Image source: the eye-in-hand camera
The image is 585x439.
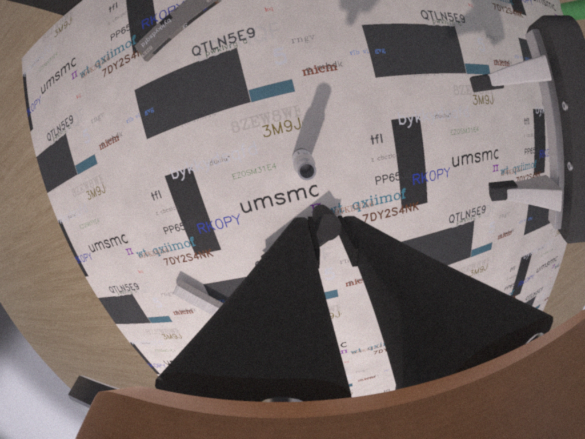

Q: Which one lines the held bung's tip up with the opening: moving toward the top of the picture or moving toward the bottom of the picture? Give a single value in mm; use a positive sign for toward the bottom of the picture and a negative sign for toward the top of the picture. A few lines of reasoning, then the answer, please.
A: Tip at (320, 212), opening at (307, 171)
Gap along the axis ≈ 86.2 mm
Pushed straight in, it lands at (307, 176)
Its miss has a component of 5.6 px toward the bottom of the picture
Scale that way ≈ 1.16 px/mm
Offset = 5.6 / 1.16 = 4.8 mm
Answer: -4.8
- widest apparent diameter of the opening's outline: 15 px
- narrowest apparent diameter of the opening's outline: 14 px
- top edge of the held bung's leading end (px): (320, 204)
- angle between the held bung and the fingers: 5°
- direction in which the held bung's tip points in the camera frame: [-0.01, -0.29, 0.96]
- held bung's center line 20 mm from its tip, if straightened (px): (326, 228)
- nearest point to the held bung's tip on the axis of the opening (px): (319, 203)
